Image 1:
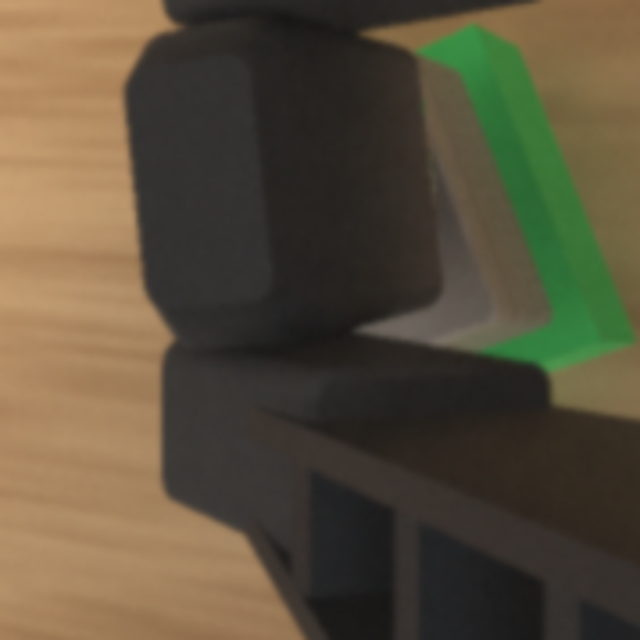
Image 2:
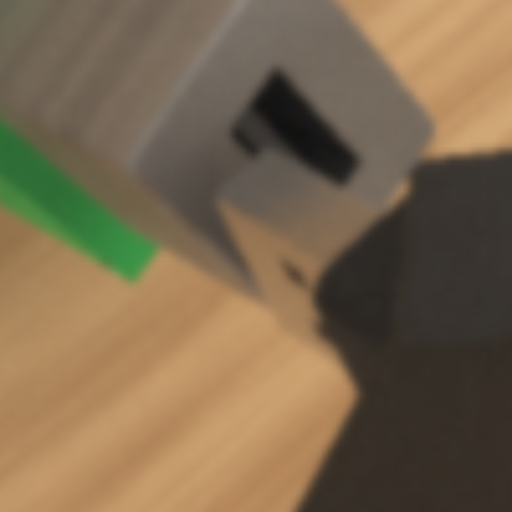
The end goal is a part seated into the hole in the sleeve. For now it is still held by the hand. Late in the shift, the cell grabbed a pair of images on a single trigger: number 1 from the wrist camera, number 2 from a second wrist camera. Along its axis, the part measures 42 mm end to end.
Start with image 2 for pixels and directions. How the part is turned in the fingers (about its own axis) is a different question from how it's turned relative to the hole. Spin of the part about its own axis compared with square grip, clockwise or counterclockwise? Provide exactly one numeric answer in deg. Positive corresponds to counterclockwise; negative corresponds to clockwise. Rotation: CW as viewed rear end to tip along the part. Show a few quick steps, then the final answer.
Across its tip, its midline runs from (246, 263) to (302, 213)
Square in the fingers, that would run from (244, 260) to (303, 216)
So it's rolled about 7° counterclockwise
Answer: +7
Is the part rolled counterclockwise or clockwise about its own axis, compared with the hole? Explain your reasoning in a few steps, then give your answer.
Across its tip, its midline runs from (246, 263) to (302, 213)
Matched to the hole, that would run from (250, 269) to (297, 207)
So it's rolled about 16° clockwise
Answer: Clockwise
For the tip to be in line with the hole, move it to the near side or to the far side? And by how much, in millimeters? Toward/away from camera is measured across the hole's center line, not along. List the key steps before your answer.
Image 2: tip at (274, 238), hole at (298, 147)
Image 1: tip at (405, 182), hole at (353, 212)
Let g be the gap along the axis, d the offset away from image 2's camera, and s the offset downward in image 2
s ≈ 5.3 mm
In image 2 it looks 1.2 mm out along the axis: 0.81 g + 0.58 d - 0.01 s = 1.2
In image 1 it looks -2.9 mm across the axis (down is positive): -0.75 d - 0.66 s = -2.9
Solving: g = 2.1 mm, d = -0.8 mm
Answer: Far side, 0.8 mm
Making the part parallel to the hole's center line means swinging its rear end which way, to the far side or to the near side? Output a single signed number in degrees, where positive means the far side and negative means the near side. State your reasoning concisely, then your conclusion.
If it were straight, the part would be seen about 55° from end-on
It's seen about 48° from end-on
Its rear end leans 55 - 48 = 7° to the near side, so its tip points to the far side
Answer: +7
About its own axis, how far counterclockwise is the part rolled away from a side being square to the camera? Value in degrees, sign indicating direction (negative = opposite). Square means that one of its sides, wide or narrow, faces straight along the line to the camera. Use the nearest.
-22
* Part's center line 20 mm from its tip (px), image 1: (323, 182)
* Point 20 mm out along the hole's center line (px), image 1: (240, 192)
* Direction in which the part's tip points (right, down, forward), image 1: [0.47, 0.00, 0.88]
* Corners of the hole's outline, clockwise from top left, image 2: (275, 63), (362, 160), (318, 225), (227, 133)
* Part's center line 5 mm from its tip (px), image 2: (330, 274)
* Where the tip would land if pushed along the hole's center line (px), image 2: (247, 223)
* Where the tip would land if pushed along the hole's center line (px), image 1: (415, 185)
